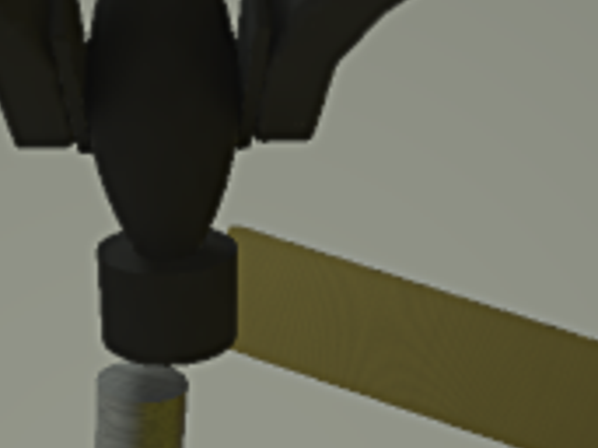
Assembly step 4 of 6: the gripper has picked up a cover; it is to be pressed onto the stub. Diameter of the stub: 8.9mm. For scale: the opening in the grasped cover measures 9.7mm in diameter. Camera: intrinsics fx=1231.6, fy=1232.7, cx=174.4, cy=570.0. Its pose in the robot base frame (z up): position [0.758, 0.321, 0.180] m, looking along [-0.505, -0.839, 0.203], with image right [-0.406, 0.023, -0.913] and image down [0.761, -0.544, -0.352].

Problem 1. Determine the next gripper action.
Tilt the cover's tail end 5.0 deg right, pivoting on its leading end. Move the cover 0.24 cm left and 0.28 cm toward the camera. Then push it straight on.

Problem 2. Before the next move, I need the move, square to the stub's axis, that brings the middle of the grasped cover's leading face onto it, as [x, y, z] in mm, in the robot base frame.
[3.3, 1.1, 1.2]

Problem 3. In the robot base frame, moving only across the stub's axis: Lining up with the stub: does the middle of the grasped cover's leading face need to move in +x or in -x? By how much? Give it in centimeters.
+x, 0.33 cm

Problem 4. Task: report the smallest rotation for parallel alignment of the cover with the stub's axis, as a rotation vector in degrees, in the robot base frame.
[-4, -2, 2]

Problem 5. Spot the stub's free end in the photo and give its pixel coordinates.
(142, 381)

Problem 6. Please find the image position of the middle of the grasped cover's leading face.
(169, 338)

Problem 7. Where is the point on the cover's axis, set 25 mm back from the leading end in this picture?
(162, 68)

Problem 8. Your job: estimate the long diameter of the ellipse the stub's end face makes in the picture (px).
92 px

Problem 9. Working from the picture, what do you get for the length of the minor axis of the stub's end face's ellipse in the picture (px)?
41 px

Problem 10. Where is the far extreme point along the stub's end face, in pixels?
(144, 361)

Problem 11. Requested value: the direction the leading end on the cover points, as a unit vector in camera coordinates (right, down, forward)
[0.02, 0.82, 0.57]

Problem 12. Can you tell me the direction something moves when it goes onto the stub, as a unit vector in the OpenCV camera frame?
[-0.06, 0.82, 0.58]

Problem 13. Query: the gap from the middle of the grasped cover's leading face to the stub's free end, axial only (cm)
0.34 cm

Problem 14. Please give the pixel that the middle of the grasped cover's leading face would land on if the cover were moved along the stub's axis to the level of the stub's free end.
(167, 369)
